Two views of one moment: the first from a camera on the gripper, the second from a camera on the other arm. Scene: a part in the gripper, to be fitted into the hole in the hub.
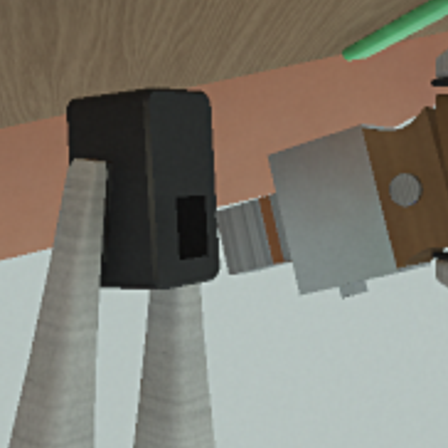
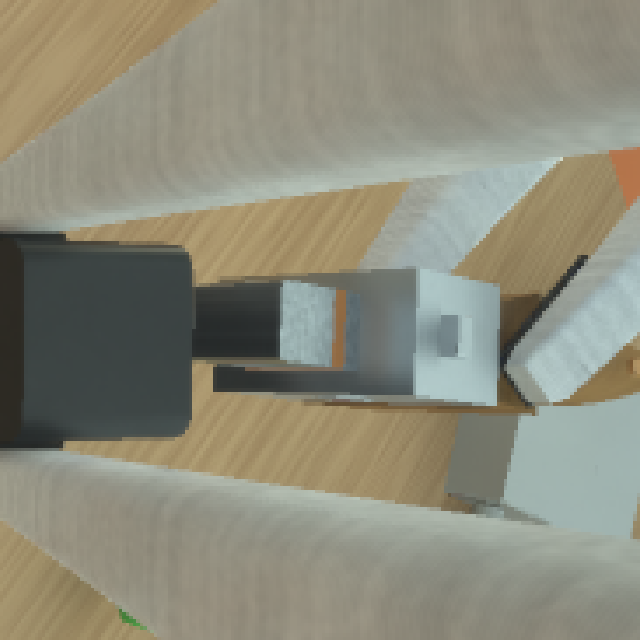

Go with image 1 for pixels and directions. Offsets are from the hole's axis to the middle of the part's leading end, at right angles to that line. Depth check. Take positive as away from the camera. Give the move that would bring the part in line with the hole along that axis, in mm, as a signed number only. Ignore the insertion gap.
+2.8
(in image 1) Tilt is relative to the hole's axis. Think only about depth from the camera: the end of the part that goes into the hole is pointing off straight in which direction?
Toward the camera
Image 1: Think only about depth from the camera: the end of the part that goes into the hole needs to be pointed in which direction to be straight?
Away from the camera
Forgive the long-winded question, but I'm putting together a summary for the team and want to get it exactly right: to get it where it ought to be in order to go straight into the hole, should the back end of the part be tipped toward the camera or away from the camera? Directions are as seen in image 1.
Toward
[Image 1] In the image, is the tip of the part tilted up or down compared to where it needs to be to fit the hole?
down
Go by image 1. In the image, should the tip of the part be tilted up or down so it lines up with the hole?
up
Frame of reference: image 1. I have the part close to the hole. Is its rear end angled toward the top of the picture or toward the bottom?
Top
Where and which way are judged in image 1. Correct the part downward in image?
No
